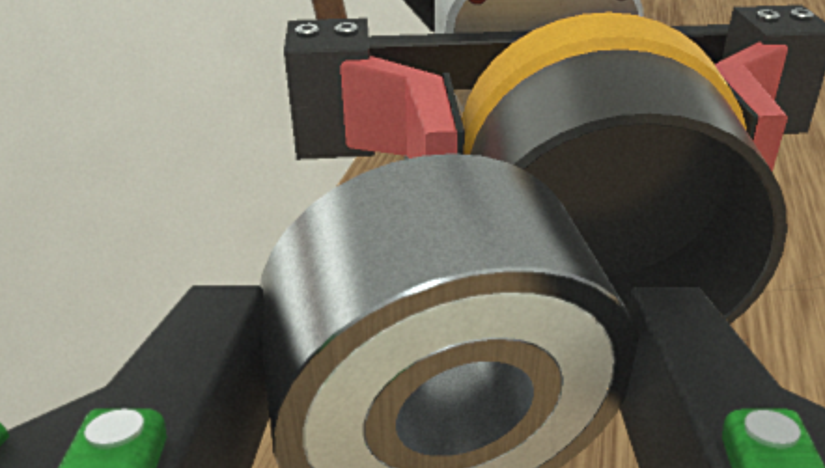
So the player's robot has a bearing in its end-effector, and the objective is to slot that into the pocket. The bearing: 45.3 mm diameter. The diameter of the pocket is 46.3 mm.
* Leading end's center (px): (423, 287)
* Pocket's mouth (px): (627, 252)
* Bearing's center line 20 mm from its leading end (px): (462, 400)
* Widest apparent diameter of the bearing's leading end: 326 px
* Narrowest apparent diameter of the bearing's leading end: 226 px
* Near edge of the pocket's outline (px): (621, 127)
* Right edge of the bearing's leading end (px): (573, 240)
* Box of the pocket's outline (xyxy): [482, 126, 773, 355]
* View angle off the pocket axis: 40°
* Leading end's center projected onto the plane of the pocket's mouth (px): (426, 229)
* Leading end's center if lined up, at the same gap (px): (644, 311)
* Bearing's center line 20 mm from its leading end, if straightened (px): (418, 398)
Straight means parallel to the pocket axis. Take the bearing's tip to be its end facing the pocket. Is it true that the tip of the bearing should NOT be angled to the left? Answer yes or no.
yes
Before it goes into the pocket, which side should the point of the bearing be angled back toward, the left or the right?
It should be angled back toward the right.
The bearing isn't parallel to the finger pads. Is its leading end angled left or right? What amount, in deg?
Left, 15°
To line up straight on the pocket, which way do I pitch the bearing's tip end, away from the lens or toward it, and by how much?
Away from the lens, 7°
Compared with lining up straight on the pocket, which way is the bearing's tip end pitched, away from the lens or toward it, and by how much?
Toward the lens, 7°
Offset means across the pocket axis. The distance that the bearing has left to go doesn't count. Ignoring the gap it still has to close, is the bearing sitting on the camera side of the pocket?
Yes
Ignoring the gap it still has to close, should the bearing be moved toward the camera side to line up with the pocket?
No
